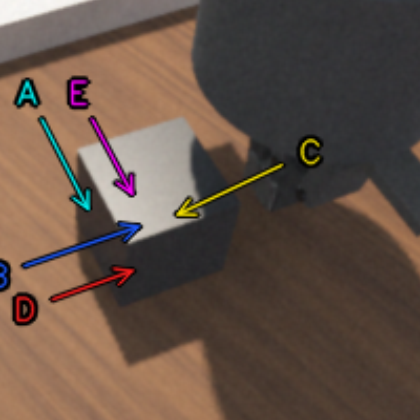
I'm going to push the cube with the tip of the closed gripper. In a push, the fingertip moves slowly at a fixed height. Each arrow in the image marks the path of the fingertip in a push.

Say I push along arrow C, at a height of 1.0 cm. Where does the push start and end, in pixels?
From (282, 164) to (178, 214)

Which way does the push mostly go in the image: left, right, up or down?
left

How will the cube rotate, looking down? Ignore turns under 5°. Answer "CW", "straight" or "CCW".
straight
